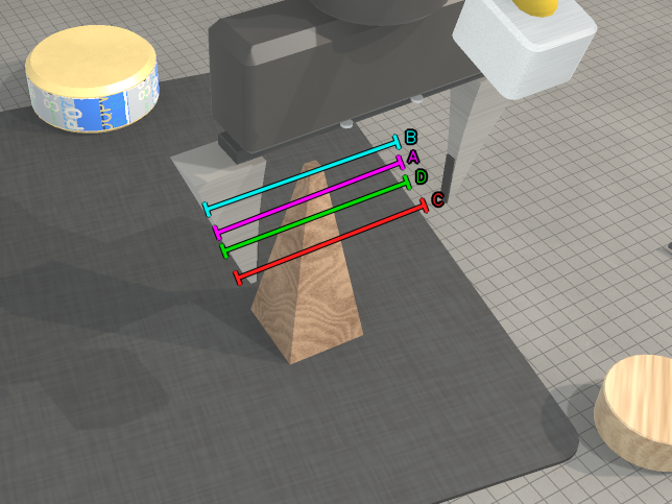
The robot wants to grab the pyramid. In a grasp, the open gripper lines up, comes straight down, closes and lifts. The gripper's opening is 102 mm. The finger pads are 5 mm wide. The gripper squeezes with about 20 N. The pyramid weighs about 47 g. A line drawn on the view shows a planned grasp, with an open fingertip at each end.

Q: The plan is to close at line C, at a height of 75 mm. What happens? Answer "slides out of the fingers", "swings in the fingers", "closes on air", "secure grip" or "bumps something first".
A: closes on air
